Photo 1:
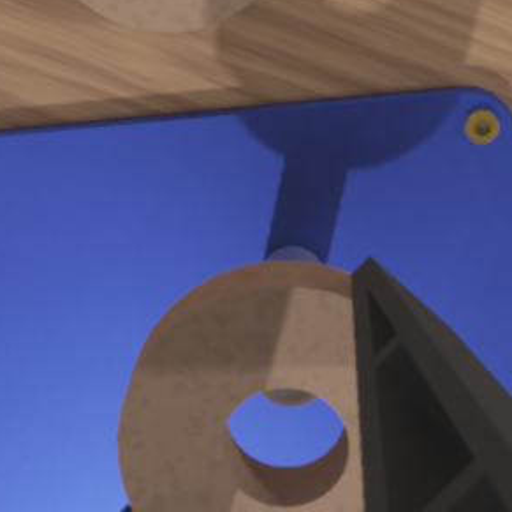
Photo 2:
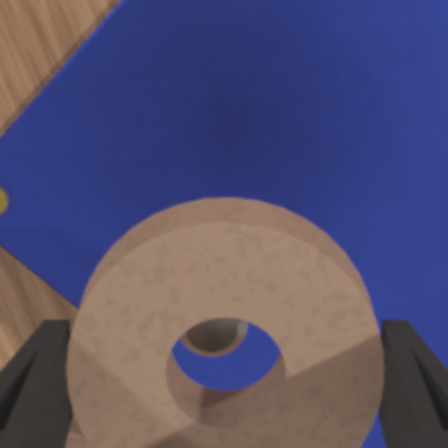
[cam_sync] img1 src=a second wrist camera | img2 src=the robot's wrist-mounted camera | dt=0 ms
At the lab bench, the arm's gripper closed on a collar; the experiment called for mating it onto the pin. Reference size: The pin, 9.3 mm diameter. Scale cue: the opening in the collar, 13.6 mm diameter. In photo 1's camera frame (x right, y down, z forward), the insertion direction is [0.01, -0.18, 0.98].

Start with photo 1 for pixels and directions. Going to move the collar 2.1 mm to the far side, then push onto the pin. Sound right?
Not yet. That move goes the wrong way. Shift the collar 2.1 mm to the near side. Then push it straight on.
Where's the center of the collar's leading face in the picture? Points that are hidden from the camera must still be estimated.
[286, 411]
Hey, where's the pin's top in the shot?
[291, 374]
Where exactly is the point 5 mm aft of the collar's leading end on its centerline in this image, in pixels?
[285, 431]
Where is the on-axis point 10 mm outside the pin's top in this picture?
[290, 413]
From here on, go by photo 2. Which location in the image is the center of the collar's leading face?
[226, 338]
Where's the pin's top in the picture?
[211, 327]
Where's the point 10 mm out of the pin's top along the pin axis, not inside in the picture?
[209, 365]
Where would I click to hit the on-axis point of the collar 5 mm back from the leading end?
[225, 358]
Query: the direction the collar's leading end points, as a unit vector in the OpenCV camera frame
[0.00, -0.20, 0.98]
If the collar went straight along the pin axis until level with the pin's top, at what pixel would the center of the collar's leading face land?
[226, 320]
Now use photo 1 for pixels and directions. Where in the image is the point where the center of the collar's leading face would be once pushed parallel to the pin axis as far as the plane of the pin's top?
[286, 391]
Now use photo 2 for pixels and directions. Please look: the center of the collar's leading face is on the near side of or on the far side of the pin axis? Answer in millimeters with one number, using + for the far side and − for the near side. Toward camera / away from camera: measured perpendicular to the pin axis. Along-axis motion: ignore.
-1.1
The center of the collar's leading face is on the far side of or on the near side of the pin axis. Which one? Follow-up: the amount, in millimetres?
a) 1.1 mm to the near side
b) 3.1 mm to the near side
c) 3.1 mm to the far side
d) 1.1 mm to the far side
a
